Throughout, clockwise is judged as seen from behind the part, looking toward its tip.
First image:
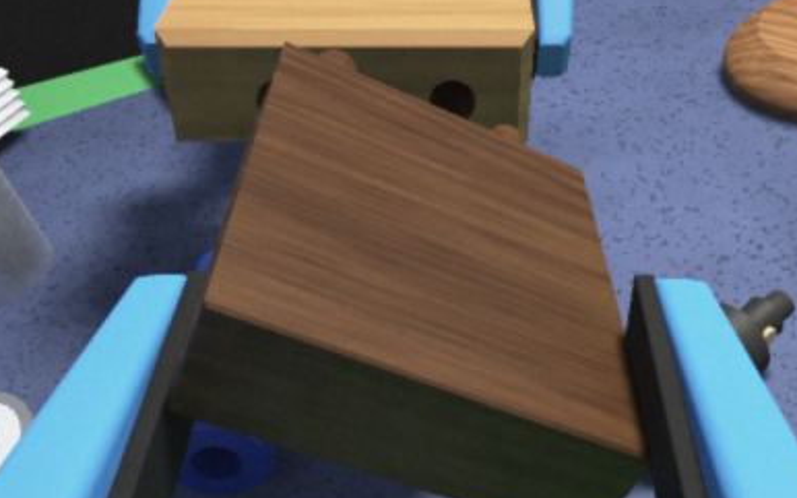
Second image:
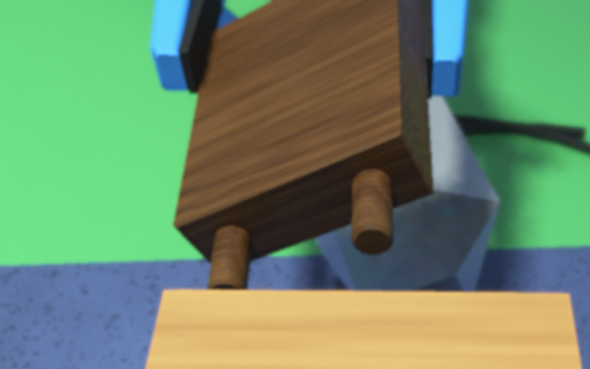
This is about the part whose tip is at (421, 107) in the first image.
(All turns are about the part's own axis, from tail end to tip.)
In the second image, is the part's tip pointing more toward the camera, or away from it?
toward
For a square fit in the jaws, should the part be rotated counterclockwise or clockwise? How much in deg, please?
counterclockwise, 25.3°
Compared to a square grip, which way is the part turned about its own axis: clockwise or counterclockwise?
clockwise
